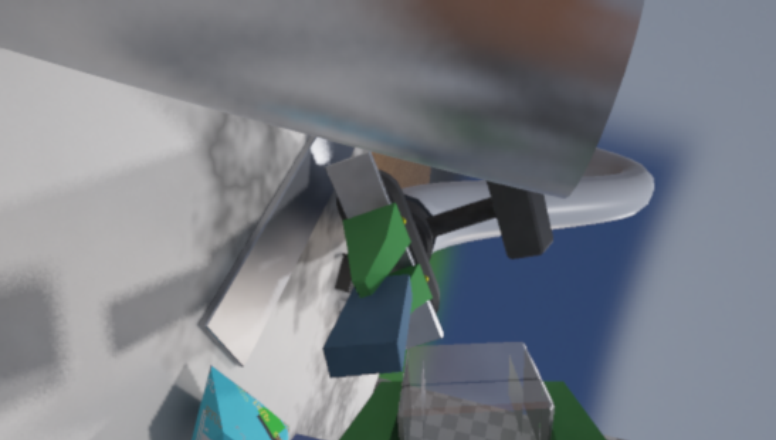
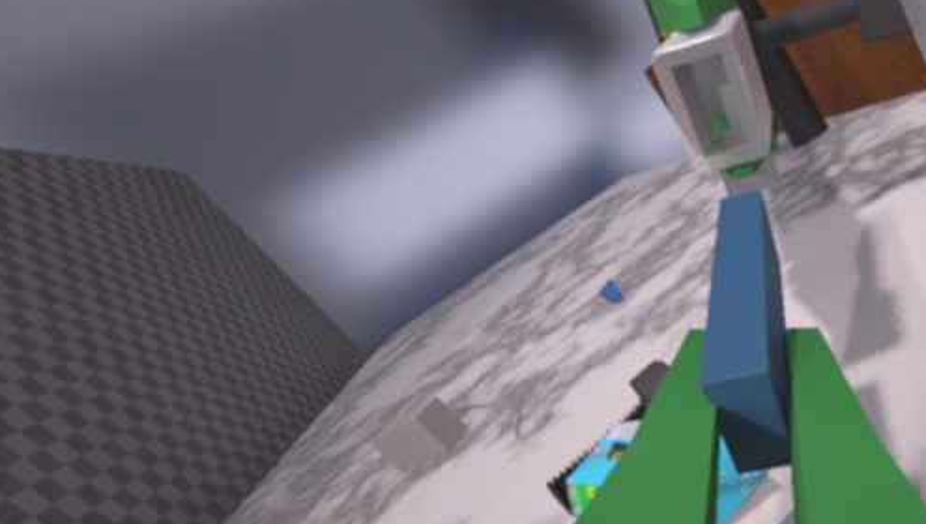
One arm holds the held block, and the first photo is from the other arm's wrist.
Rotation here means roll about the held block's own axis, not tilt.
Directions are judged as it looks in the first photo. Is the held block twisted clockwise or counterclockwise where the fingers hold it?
Clockwise
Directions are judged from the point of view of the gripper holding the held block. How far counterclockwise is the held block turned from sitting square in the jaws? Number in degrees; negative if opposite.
14.1
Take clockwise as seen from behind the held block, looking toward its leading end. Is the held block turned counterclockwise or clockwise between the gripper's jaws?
Counterclockwise
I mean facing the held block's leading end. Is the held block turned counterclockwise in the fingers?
No
